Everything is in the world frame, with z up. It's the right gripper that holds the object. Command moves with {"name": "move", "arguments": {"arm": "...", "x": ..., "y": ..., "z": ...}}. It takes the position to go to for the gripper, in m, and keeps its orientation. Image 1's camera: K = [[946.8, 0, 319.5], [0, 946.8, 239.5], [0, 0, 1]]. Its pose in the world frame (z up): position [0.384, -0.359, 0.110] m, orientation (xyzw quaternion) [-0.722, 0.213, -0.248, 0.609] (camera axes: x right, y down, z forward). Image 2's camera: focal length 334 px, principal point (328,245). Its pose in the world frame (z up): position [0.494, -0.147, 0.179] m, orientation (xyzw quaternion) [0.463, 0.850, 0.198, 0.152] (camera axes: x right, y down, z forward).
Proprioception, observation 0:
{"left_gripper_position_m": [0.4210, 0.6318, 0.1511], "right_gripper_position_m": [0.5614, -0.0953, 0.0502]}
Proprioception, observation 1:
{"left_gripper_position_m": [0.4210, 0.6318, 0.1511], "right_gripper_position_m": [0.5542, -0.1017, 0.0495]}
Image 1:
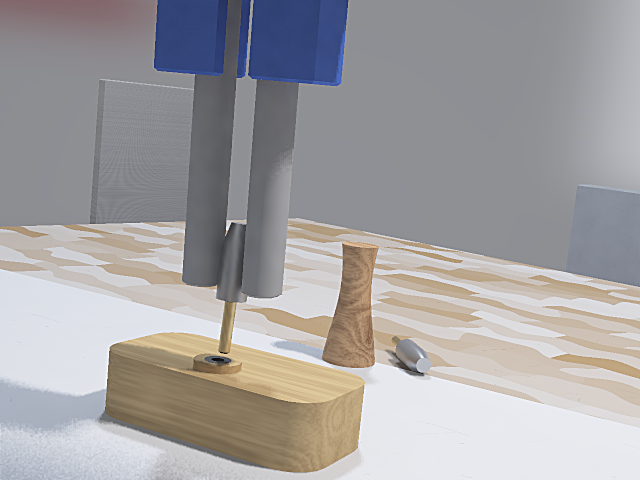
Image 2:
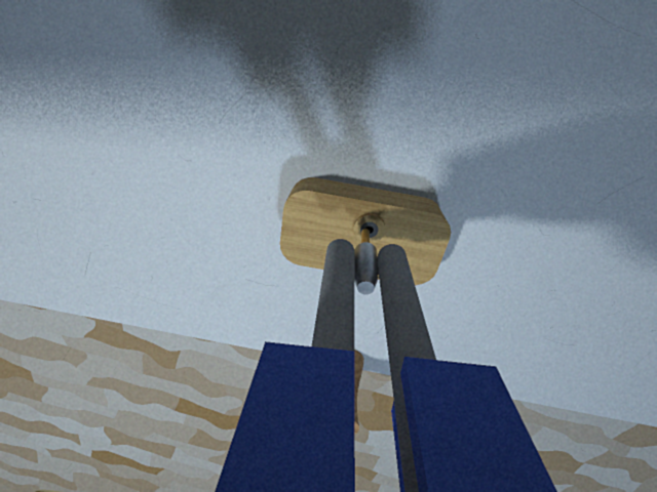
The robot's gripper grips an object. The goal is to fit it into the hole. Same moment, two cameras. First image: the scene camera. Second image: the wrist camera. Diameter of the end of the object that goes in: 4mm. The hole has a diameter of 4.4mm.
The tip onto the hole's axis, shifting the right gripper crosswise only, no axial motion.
{"name": "move", "arguments": {"arm": "right", "x": 0.5533, "y": -0.0999, "z": 0.0495}}
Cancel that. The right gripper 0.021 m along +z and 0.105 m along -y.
{"name": "move", "arguments": {"arm": "right", "x": 0.5542, "y": -0.2067, "z": 0.0705}}
